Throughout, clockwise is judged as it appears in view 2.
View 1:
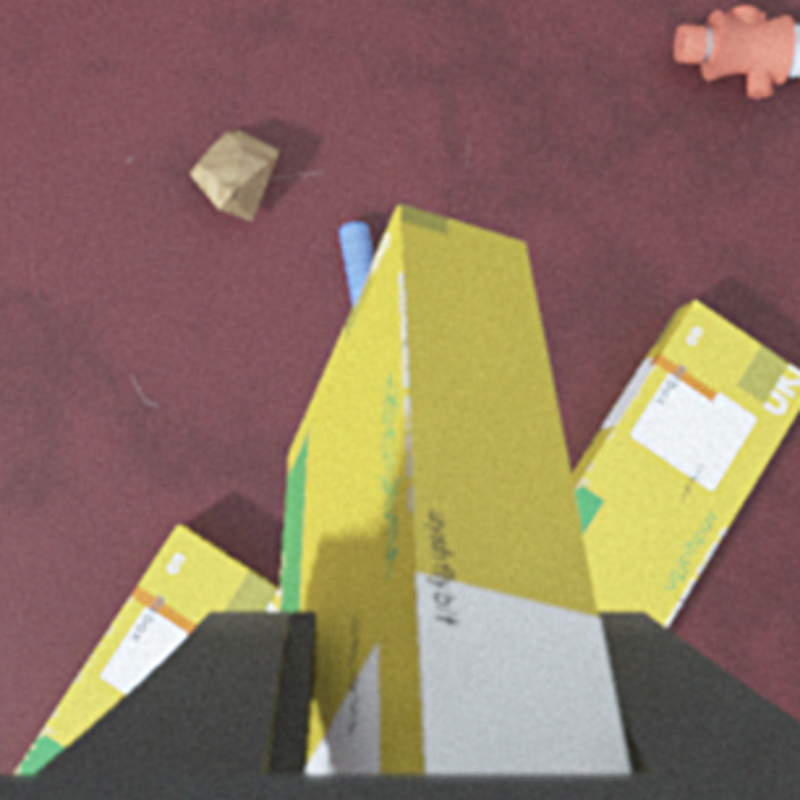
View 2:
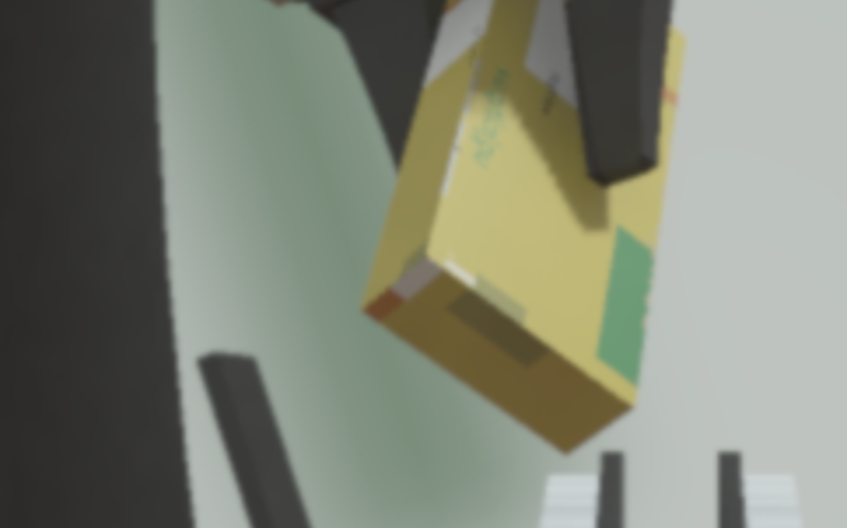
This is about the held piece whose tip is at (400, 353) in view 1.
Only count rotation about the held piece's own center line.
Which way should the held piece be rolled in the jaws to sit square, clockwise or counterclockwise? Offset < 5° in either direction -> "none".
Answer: clockwise
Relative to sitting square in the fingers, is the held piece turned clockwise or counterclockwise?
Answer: counterclockwise
